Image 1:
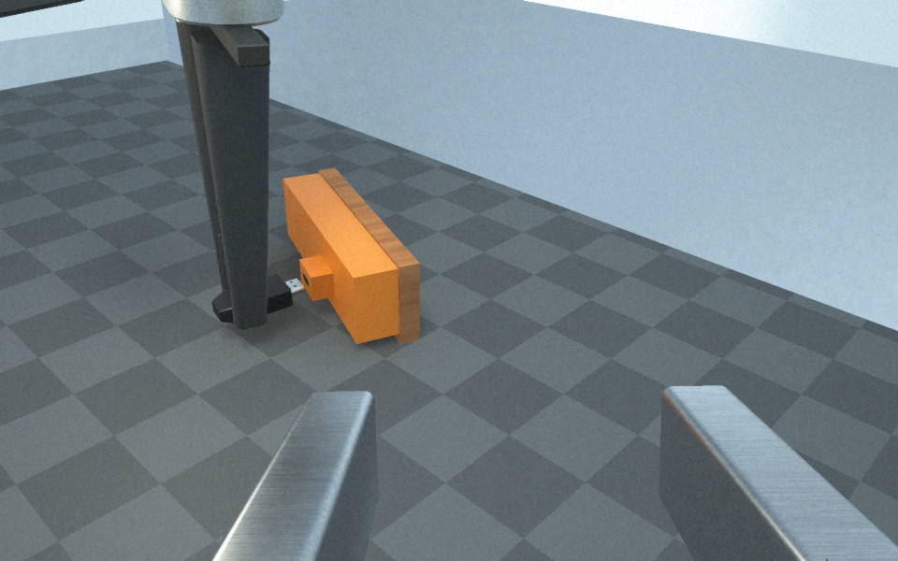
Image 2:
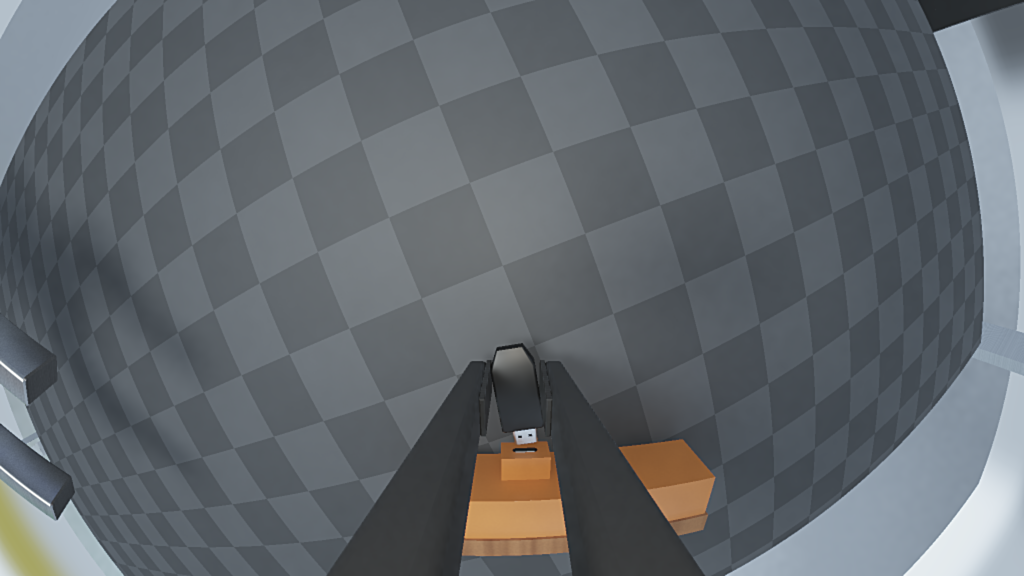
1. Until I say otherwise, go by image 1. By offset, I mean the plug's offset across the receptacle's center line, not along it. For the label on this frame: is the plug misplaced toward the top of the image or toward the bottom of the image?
Bottom
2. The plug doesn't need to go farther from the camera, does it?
No, it doesn't.
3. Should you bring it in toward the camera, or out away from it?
In toward the camera
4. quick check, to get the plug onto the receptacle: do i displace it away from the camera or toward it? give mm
toward the camera, 1.5 mm
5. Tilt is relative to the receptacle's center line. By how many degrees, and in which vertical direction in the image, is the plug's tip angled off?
6° up
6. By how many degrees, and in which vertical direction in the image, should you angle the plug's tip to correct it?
6° down
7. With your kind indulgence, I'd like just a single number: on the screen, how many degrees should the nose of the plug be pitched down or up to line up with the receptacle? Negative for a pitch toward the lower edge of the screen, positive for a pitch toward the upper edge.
-6°
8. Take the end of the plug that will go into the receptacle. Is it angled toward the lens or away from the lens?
Away from the lens
